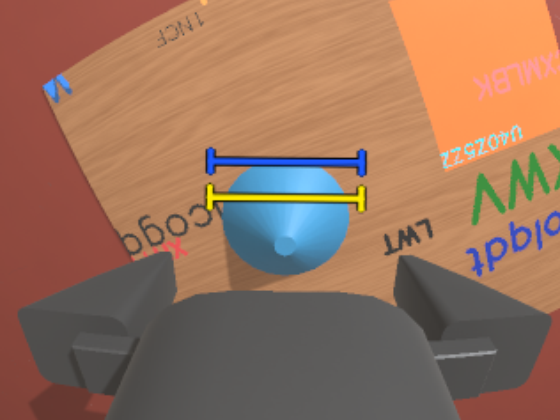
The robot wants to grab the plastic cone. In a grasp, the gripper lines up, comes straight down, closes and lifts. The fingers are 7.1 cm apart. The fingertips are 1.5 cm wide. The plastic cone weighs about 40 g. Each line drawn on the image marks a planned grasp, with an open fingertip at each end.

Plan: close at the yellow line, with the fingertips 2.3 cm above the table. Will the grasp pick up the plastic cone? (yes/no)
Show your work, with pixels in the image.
Open fingertips: [209, 197] and [361, 198]
Way in: clear.
Between the pads: nothing. They close 0.1 cm to the side of it.
Answer: no
